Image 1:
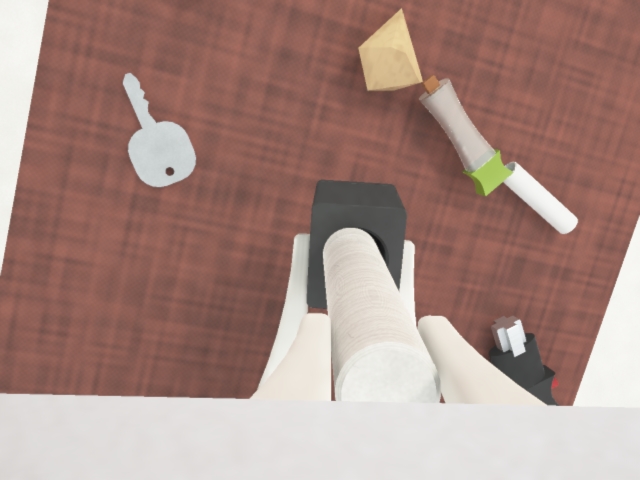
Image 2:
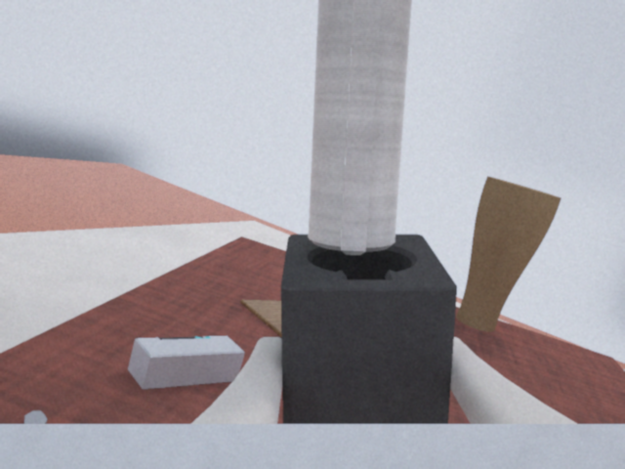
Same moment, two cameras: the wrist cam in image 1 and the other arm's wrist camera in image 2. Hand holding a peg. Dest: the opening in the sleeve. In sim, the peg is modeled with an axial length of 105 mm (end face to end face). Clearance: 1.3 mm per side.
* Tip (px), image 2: [351, 243]
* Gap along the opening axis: 0.0022 m
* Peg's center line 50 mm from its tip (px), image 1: [362, 298]
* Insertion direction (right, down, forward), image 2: [0.00, 0.97, 0.26]
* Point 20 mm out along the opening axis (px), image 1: [357, 279]
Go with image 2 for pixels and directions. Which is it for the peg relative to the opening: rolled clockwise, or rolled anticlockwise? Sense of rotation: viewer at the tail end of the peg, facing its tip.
Clockwise
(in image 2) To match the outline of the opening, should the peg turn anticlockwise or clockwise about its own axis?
Anticlockwise
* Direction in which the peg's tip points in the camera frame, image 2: [-0.04, 0.98, 0.19]
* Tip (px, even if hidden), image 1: [350, 253]
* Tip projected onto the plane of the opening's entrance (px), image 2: [350, 253]
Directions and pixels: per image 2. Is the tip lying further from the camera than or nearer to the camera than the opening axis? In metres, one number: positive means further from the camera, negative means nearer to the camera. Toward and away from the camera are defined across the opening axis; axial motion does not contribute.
0.0025
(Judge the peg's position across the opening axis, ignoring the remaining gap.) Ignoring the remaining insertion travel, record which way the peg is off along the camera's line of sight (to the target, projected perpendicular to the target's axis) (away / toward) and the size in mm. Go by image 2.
Away, 2.5 mm
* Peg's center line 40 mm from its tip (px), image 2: [362, 47]
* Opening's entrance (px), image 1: [355, 259]
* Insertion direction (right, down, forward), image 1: [0.03, -0.27, 0.96]
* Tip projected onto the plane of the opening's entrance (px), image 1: [350, 251]
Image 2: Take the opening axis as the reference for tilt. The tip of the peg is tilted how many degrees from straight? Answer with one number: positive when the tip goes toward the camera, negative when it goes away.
+4°
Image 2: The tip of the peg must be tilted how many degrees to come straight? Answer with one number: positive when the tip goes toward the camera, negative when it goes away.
-4°
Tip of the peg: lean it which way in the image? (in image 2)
Right
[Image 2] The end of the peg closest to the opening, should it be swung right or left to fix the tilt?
It should be swung right.
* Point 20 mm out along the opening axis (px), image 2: [363, 161]
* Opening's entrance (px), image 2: [361, 256]
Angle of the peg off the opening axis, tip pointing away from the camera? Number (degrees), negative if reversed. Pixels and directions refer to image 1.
4
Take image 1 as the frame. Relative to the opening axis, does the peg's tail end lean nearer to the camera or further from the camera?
Nearer
